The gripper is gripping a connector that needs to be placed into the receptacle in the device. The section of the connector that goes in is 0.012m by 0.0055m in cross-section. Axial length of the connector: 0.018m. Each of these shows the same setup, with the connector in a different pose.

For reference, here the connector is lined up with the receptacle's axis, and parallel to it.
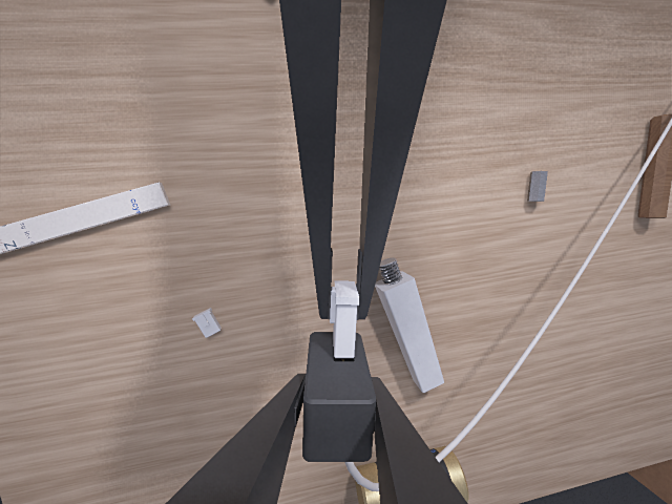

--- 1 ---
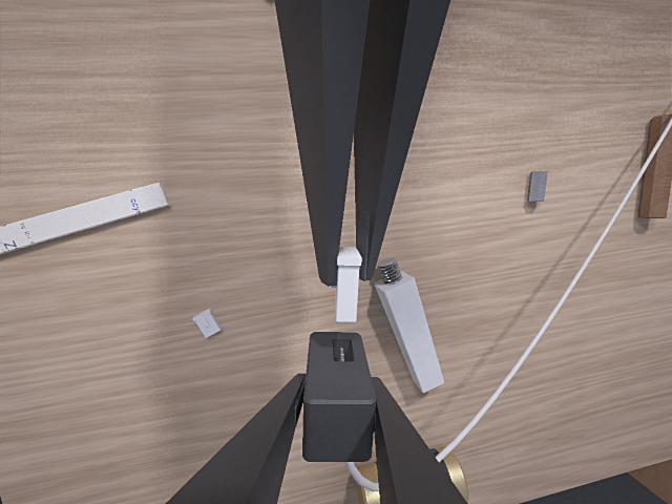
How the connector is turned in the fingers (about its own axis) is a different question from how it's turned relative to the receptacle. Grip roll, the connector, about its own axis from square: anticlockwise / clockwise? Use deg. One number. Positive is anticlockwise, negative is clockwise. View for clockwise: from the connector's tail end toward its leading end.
-28

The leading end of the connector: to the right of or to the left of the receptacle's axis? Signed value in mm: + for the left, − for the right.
0.0

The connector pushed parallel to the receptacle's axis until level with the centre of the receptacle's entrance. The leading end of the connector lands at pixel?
[342, 349]

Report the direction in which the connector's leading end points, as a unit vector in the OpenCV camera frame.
[-0.04, 0.98, 0.20]

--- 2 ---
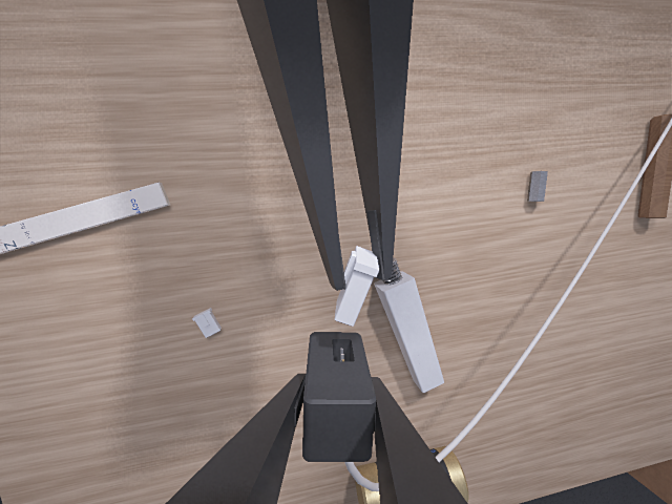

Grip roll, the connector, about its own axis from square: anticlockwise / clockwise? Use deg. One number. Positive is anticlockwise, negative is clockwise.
-25

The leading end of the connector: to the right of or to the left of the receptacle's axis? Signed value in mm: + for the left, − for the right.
0.0

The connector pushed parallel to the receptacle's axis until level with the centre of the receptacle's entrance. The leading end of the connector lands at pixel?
[342, 349]

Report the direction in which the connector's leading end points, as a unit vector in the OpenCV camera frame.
[-0.33, 0.90, 0.30]

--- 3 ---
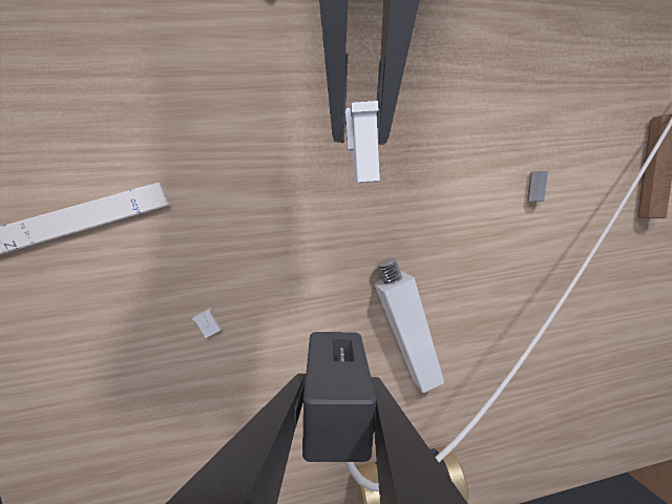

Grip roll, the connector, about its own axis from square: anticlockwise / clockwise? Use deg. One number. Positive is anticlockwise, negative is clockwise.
0

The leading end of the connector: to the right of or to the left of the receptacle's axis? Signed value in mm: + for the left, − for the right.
-3.8

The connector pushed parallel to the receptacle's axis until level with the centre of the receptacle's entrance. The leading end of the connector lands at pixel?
[355, 349]

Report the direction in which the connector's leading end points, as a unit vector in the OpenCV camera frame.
[0.08, 0.97, 0.22]

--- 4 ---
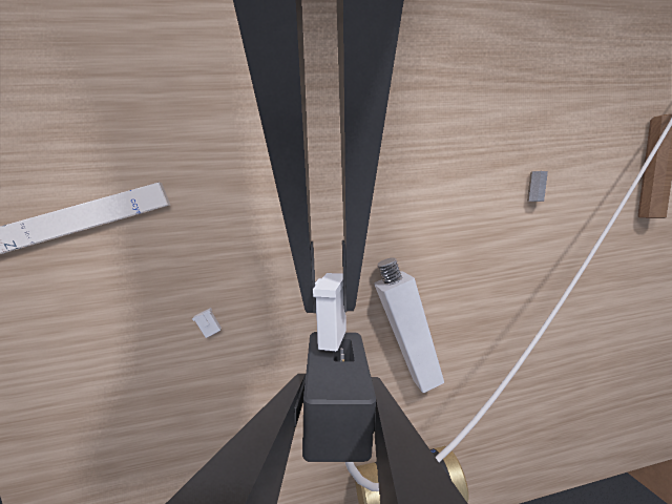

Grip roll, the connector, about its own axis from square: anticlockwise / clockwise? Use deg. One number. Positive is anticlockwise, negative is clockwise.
-16

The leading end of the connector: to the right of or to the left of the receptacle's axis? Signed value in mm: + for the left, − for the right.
3.0

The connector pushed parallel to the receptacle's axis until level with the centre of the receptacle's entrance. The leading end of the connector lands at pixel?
[332, 349]

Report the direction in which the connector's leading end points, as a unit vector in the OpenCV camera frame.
[0.02, 0.97, 0.23]

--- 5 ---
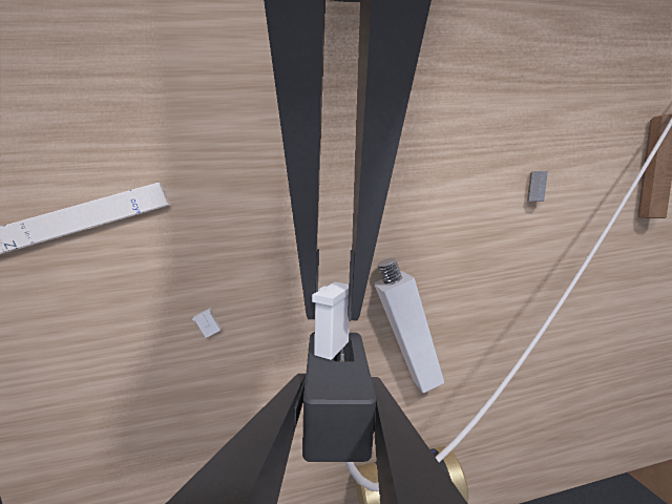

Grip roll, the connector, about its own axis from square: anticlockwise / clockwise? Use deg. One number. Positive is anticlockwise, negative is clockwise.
-28

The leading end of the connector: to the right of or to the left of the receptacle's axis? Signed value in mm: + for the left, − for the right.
3.1

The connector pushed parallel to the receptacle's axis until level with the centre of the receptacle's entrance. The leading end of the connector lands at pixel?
[332, 349]

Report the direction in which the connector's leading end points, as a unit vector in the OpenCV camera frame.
[-0.04, 0.98, 0.18]
